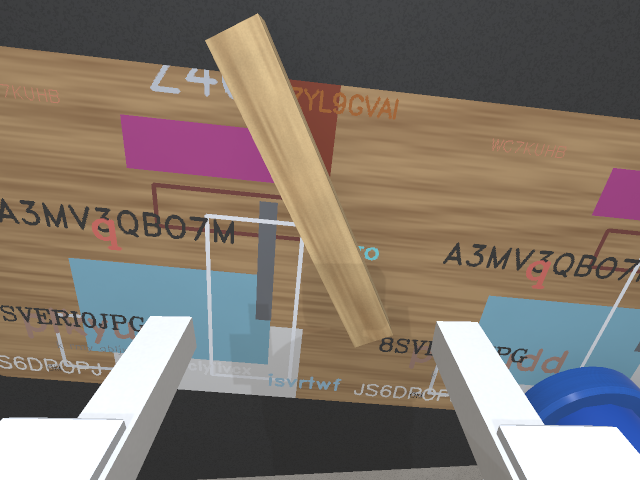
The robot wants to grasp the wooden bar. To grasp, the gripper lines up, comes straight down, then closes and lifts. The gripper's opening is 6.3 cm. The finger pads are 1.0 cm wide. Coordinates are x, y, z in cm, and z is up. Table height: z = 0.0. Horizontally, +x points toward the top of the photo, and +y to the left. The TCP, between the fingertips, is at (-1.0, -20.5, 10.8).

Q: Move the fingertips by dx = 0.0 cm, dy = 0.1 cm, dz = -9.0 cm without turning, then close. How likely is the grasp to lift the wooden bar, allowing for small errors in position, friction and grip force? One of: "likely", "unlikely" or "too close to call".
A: too close to call

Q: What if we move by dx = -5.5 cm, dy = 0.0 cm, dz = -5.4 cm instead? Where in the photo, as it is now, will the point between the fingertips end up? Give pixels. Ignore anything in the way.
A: (316, 350)

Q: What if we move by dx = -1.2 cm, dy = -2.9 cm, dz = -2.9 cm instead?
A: (398, 305)

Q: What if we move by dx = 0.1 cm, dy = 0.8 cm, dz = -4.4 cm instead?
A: (294, 254)

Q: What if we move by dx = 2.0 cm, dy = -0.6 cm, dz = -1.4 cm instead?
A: (334, 242)
